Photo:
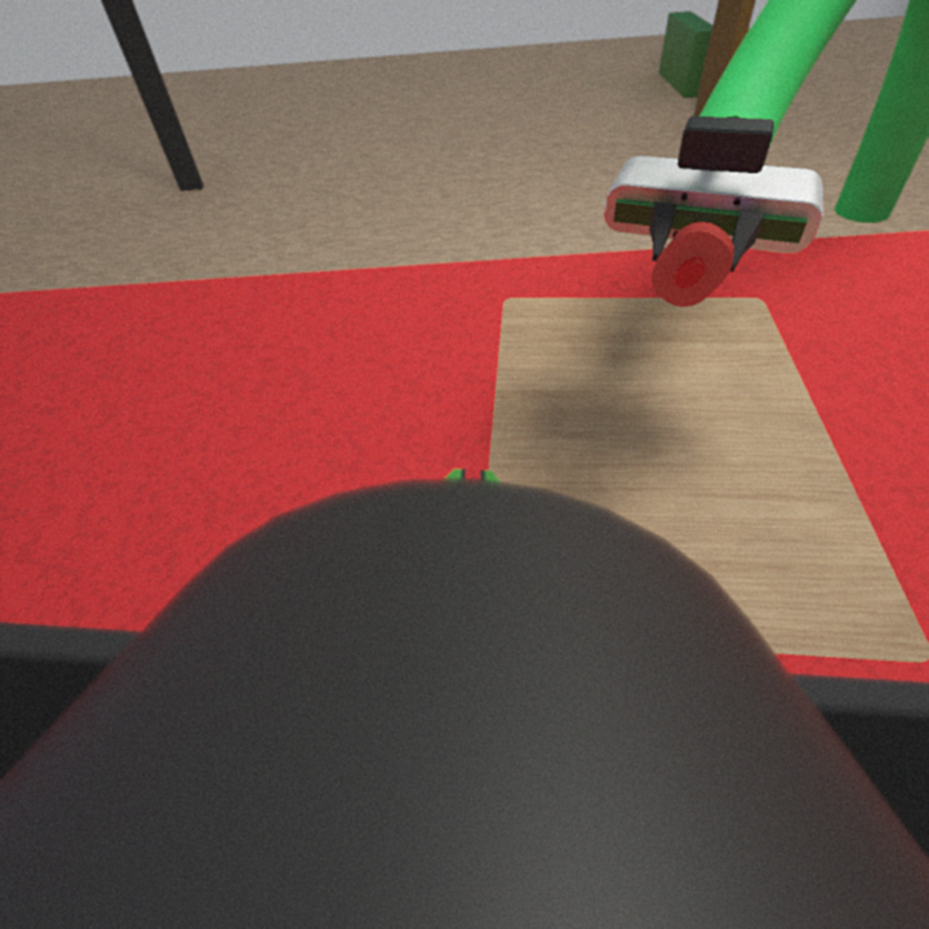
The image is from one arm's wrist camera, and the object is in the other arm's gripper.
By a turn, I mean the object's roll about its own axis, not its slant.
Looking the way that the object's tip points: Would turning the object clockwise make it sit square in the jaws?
Yes
